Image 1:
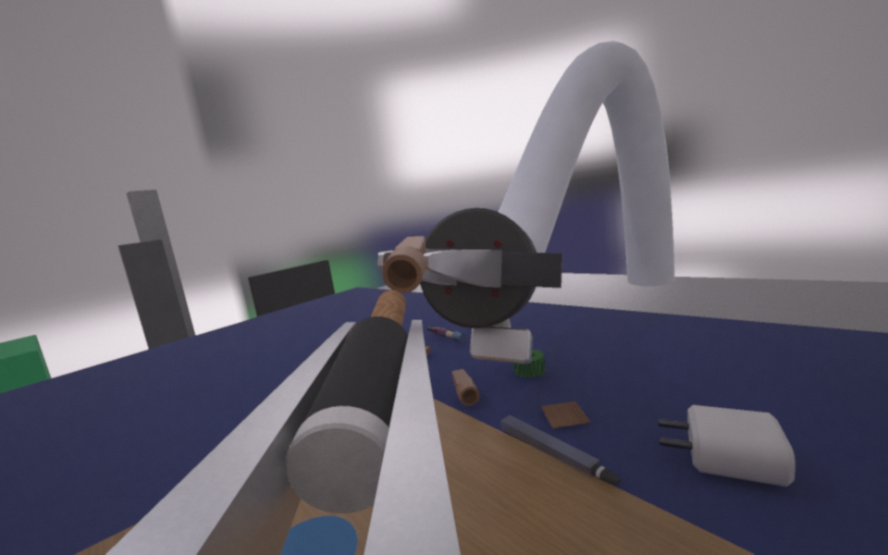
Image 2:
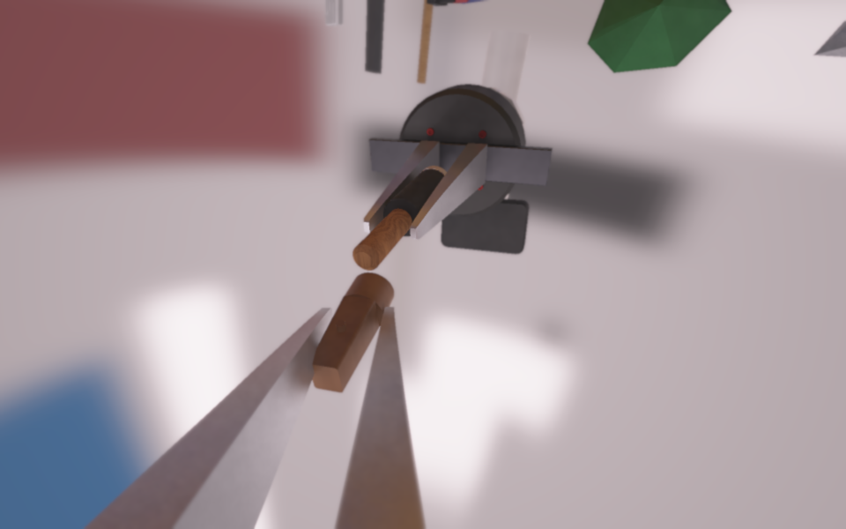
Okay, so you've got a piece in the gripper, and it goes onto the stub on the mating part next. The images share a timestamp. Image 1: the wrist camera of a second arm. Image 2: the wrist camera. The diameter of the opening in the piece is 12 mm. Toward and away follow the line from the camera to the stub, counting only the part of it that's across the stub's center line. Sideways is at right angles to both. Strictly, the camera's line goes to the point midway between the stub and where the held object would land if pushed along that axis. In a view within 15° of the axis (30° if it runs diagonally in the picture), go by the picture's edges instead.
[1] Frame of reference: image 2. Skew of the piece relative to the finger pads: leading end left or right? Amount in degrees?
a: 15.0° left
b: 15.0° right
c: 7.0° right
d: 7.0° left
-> b
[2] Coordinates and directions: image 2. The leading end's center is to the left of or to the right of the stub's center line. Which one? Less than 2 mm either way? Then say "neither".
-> Right
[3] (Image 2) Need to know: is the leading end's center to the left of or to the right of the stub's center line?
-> Right
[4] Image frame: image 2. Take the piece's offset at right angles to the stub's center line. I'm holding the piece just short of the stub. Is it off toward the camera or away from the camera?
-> It's off away from the camera.
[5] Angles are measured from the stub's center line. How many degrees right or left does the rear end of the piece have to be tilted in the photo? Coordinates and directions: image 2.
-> 6.5° left.
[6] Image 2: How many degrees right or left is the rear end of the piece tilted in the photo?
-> 6.5° right.
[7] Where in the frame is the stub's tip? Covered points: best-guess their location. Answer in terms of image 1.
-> (392,302)
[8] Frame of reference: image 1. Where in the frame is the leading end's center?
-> (401,274)
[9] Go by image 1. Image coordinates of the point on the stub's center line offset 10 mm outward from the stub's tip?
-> (395,294)
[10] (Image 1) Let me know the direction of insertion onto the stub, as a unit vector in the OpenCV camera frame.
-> [0.02, 0.27, -0.96]
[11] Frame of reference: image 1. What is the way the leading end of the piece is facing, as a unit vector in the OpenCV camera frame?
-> [-0.07, 0.33, -0.94]
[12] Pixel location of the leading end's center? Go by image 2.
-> (373,289)
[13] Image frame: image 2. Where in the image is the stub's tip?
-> (363,260)
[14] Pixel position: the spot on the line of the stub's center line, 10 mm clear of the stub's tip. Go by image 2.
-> (350,274)
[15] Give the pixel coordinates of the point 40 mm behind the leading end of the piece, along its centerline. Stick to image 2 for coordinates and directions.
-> (327,375)
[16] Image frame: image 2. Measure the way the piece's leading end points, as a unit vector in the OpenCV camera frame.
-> [0.23, -0.56, 0.80]
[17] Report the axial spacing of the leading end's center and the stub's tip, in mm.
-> 2.1 mm
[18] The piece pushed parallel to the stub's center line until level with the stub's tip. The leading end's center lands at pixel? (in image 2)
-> (376,286)
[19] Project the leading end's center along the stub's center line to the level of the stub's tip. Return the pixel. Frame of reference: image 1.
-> (401,275)
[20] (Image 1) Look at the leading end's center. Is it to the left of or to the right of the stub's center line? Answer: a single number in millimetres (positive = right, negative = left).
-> 0.3
